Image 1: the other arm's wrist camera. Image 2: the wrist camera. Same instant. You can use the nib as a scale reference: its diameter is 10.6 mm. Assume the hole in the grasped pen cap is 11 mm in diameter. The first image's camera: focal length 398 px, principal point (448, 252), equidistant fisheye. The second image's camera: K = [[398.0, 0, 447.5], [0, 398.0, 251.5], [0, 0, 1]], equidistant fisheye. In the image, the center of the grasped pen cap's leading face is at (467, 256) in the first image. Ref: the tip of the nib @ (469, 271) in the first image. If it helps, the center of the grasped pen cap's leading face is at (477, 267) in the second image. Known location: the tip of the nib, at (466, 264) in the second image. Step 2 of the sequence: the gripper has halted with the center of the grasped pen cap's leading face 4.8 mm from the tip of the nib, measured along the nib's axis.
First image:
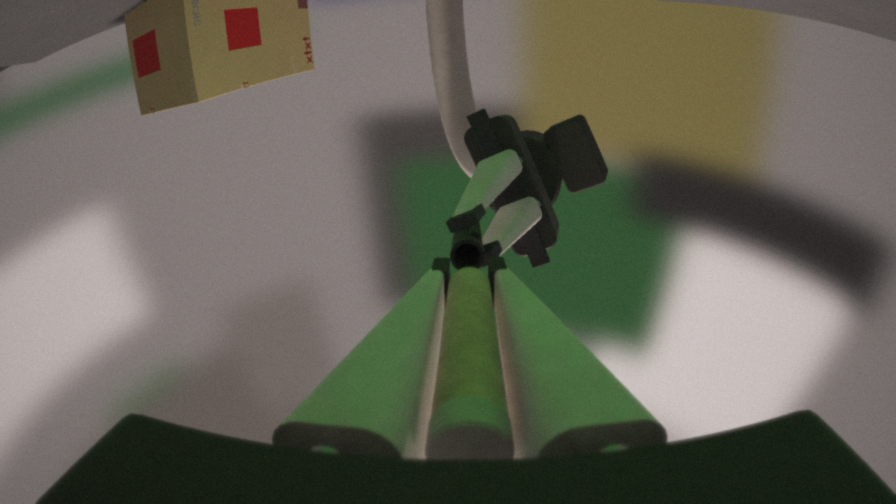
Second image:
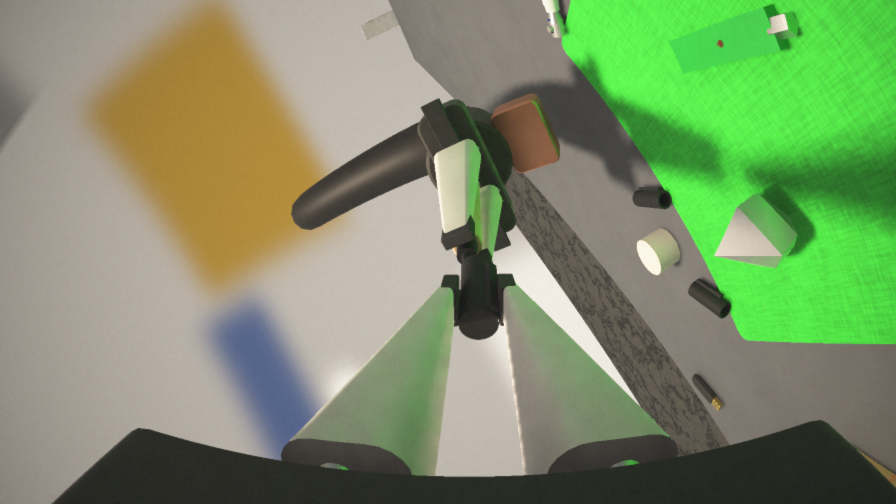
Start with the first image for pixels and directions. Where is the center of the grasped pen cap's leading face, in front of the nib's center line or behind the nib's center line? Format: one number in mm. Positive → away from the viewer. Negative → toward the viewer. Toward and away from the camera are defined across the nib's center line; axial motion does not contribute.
-4.9

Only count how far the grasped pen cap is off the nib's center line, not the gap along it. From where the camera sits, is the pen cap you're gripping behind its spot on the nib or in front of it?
In front
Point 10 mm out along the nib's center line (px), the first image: (469, 264)
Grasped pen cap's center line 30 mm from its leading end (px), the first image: (467, 239)
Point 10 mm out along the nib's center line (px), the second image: (466, 277)
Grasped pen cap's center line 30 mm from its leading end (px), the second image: (478, 310)
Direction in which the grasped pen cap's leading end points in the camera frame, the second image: [0.05, -0.49, 0.87]
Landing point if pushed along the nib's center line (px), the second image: (477, 261)
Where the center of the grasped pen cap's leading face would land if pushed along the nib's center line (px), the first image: (467, 259)
